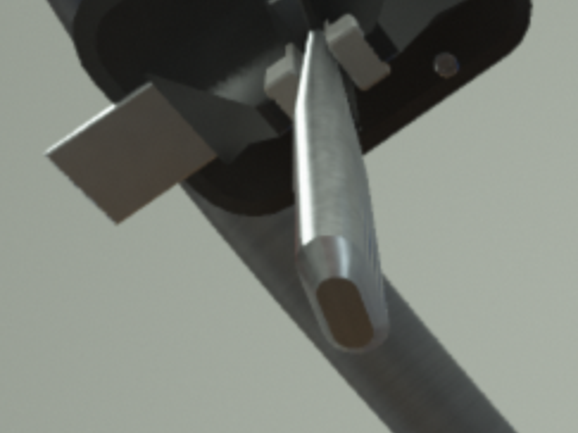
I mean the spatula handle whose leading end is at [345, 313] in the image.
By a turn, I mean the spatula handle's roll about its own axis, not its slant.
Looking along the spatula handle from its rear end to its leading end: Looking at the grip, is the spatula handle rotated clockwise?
no

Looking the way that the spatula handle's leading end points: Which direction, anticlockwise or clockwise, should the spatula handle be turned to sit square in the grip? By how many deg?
21 degrees clockwise

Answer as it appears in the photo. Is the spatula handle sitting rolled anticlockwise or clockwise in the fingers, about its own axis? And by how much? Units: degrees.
21 degrees clockwise
